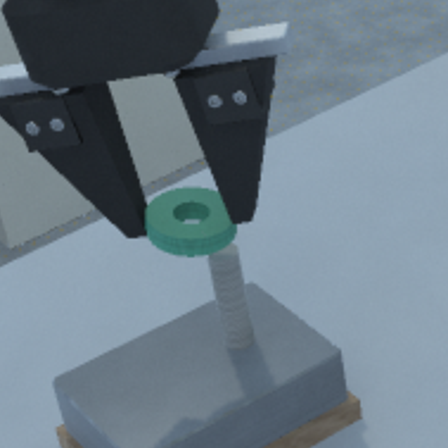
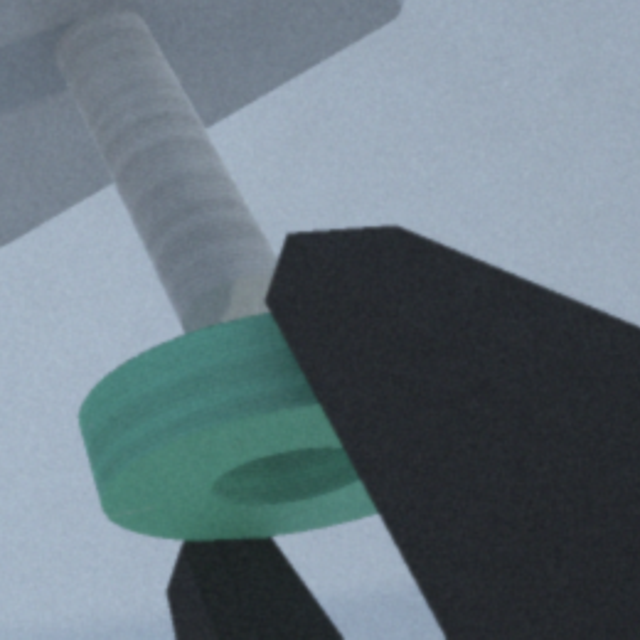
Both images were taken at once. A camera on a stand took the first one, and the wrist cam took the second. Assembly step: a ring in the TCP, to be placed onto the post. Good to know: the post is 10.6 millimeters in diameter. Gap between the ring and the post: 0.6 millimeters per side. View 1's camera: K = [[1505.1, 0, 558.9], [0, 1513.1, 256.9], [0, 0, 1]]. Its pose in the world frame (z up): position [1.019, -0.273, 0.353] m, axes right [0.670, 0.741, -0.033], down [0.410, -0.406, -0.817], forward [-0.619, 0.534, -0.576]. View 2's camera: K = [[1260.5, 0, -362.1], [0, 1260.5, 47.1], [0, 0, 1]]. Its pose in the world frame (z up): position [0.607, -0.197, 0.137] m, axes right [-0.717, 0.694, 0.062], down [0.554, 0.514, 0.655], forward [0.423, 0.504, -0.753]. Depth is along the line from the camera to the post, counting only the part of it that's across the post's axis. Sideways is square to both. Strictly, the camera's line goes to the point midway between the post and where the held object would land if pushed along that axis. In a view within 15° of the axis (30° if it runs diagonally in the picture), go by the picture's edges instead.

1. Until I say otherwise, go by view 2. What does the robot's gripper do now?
Tilt the ring's tail end 6° right and 7° toward the camera, pivoting on its leading end. Move the ring 2 mm right and 9 mm away from the camera. Then push it straight on.
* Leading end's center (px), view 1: (191, 230)
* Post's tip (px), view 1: (222, 251)
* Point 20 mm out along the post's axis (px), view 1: (212, 201)
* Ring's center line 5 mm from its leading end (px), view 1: (191, 218)
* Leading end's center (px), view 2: (257, 389)
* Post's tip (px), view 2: (239, 311)
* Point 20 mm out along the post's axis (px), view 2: (343, 512)
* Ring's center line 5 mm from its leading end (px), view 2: (279, 448)
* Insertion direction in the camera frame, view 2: [-0.06, -0.65, 0.75]
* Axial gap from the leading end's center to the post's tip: 12 mm
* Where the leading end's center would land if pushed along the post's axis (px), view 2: (196, 268)
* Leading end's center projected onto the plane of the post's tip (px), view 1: (198, 262)
